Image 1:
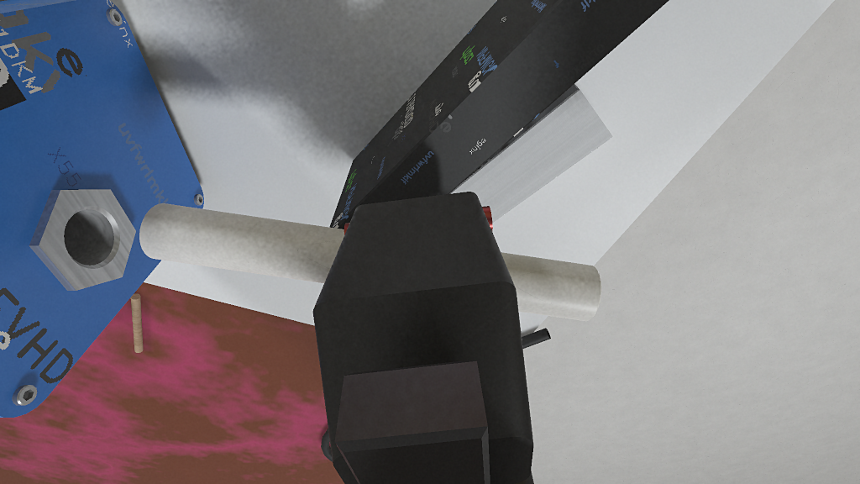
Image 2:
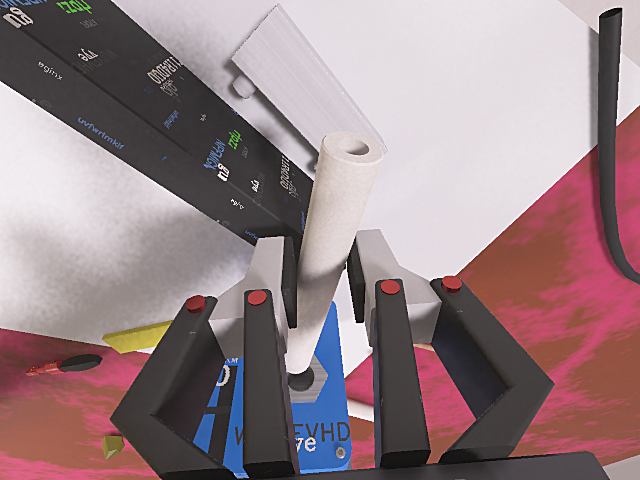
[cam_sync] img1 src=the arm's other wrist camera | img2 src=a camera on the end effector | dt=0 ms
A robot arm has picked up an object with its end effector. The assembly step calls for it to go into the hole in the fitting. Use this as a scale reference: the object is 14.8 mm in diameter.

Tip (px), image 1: x=160, y=231
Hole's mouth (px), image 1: x=94, y=237
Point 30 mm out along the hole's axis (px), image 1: x=204, y=235
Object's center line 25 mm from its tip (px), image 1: x=254, y=244
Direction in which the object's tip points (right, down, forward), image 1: [-0.99, -0.14, 0.00]
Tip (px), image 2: x=295, y=358
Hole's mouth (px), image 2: x=300, y=375
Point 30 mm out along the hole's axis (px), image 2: x=299, y=345
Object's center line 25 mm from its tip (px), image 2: x=302, y=333
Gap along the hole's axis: 20 mm
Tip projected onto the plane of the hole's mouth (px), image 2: x=296, y=377
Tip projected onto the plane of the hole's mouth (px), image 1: x=87, y=232
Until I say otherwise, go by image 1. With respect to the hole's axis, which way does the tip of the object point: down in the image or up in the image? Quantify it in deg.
9° up
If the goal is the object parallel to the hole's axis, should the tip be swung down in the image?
Yes
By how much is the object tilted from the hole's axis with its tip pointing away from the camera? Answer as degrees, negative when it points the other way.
-1
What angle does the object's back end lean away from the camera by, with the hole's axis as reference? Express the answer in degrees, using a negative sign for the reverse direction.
1
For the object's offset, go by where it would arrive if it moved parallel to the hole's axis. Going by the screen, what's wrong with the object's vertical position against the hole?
It's high
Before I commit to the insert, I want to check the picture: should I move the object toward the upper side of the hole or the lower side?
Move it toward the lower side in the picture.
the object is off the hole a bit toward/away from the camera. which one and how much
toward, 2 mm
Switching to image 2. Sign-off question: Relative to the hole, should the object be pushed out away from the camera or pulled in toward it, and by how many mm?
Out away from the camera, 1 mm
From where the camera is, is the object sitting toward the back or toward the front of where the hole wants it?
front
